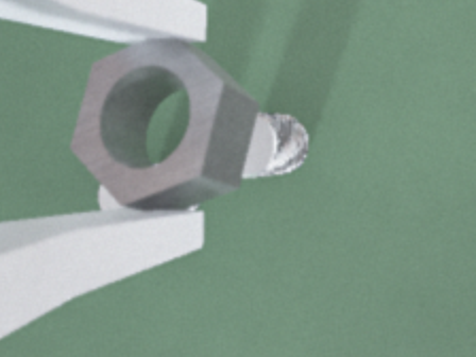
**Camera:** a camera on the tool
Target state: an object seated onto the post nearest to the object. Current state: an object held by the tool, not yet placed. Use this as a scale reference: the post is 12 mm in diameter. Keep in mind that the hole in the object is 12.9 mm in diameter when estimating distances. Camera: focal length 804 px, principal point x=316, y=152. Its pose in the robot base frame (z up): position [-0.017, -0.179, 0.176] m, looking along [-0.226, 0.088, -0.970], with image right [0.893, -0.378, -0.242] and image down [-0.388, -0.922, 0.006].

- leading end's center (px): x=187, y=134
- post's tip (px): x=244, y=143
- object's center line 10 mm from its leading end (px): x=145, y=116
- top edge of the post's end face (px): x=245, y=110
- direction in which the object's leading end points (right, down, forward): [0.37, 0.19, 0.91]
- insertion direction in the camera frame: [0.24, -0.01, 0.97]
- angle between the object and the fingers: 12°
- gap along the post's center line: 33 mm
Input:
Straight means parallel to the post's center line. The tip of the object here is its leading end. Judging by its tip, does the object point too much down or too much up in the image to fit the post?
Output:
down
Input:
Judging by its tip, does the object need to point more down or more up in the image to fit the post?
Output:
up
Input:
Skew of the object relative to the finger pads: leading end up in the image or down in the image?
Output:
down
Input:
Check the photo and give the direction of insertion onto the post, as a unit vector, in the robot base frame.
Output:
[0.00, 0.00, -1.00]
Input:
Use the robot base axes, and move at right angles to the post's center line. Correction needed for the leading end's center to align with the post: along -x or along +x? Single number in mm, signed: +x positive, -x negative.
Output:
-4
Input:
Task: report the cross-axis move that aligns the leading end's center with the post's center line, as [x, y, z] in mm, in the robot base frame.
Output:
[-3.8, 0.4, 0.0]
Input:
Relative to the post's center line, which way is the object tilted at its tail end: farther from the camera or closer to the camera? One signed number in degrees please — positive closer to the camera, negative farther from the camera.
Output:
-8
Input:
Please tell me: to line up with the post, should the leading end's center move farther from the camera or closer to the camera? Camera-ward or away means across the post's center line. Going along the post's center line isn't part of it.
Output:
farther
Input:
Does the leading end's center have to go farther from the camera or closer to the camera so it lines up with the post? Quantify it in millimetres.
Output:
4 mm farther
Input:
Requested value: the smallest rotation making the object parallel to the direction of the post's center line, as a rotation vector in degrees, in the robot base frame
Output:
[14, 3, 0]
